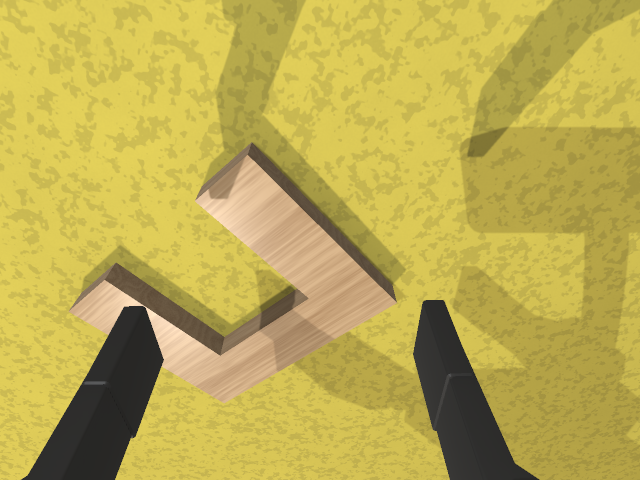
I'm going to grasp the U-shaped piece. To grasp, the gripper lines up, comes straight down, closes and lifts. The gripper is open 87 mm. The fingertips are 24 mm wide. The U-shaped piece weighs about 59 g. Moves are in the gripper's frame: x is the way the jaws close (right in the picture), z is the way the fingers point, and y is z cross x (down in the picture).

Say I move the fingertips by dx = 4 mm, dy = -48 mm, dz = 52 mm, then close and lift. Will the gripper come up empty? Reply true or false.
true

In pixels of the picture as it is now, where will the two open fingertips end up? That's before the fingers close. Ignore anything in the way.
(178, 139) and (413, 135)
